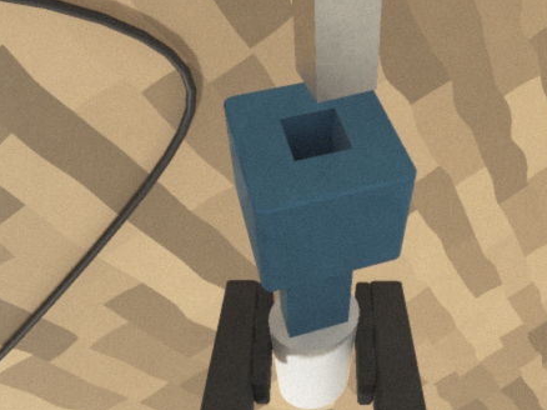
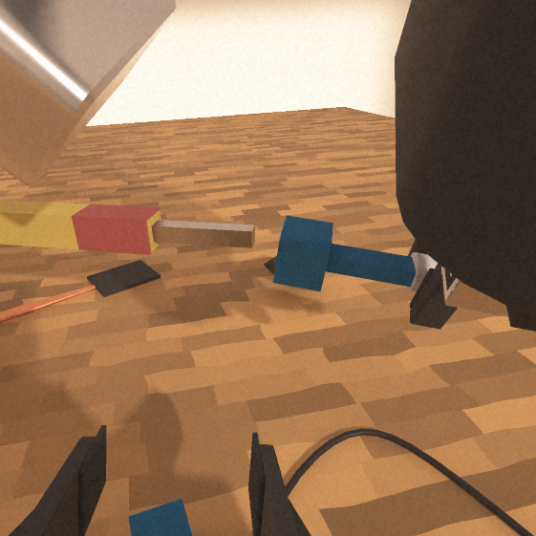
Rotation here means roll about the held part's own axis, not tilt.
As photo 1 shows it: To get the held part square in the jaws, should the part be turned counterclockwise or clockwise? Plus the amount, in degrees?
17° clockwise

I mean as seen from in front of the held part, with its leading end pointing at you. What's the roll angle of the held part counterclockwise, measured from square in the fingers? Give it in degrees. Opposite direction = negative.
17

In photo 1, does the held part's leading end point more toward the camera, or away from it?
toward

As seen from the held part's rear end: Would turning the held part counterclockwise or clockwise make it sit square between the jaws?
counterclockwise
